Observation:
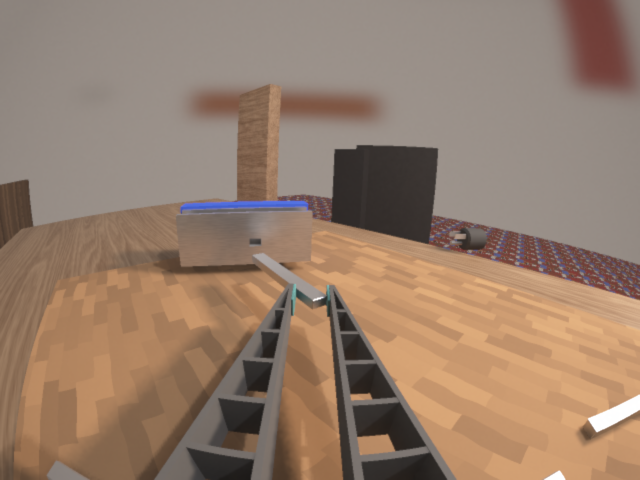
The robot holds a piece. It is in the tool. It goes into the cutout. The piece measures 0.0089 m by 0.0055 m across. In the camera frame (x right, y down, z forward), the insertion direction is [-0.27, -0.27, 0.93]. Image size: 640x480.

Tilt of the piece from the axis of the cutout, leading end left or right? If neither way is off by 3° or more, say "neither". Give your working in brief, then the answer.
Leading end at (257, 257)
50 mm back along its center line: (292, 283)
If it were straight, that would be at (262, 287)
The difference has a component of 30.8 px right
At about 1.77 px/mm, that's 30.8 / 1.77 = 17.4 mm
Its tail end leans asin(17.4 / 50) = 20° that way, so its leading end points left
So: Left
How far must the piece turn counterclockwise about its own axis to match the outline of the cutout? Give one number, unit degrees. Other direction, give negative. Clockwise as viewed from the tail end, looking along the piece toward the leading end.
0
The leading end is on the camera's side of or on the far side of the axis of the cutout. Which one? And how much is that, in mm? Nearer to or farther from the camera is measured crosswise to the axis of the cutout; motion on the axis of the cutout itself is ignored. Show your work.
Leading end at (257, 257), cutout at (255, 242)
Gap along the axis ≈ 34.8 mm
Pushed straight in, it lands at (255, 243)
Its miss has a component of 1.5 px away from the camera
Scale that way ≈ 1.14 px/mm
Offset = 1.5 / 1.14 = 1.3 mm
So: 1.3 mm to the far side
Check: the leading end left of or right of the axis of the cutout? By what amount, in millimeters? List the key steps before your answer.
Leading end at (257, 257), cutout at (255, 242)
Gap along the axis ≈ 34.8 mm
Pushed straight in, it lands at (255, 243)
Its miss has a component of 0.1 px right
Scale that way ≈ 1.17 px/mm
Offset = 0.1 / 1.17 = 0.1 mm
So: 0.1 mm right
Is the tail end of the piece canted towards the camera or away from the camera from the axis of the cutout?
Away
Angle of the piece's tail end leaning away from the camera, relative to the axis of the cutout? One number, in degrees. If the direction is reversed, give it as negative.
+2
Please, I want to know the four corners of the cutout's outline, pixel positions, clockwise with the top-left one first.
(249, 238), (261, 238), (261, 245), (249, 246)
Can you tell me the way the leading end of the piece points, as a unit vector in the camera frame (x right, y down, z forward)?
[-0.59, -0.24, 0.77]
